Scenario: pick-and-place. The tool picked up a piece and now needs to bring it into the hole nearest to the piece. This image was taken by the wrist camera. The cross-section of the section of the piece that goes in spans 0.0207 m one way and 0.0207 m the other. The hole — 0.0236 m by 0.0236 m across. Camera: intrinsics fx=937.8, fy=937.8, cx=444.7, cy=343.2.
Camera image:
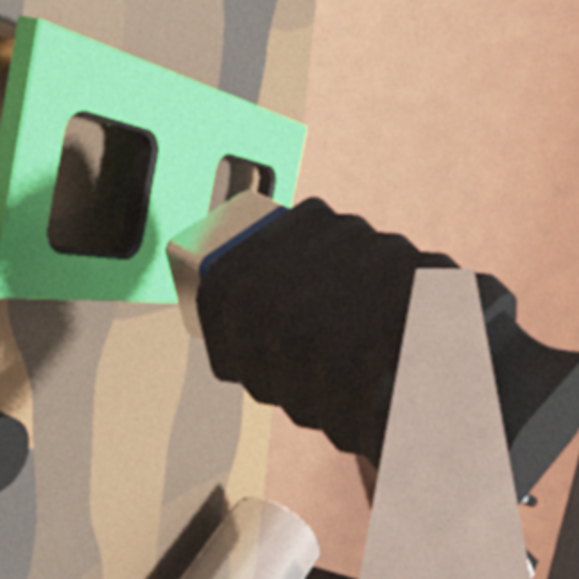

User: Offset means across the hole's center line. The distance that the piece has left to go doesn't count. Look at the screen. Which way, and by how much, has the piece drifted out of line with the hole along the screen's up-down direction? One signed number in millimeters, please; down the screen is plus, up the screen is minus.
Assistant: +7.8 mm

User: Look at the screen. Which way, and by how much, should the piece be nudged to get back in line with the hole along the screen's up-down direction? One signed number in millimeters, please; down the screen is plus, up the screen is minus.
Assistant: -7.8 mm

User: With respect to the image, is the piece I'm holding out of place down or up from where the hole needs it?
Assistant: down

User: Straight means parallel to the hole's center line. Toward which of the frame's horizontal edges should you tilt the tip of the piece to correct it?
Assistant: Toward the bottom edge

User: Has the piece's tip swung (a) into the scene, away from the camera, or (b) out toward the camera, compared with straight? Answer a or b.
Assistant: a
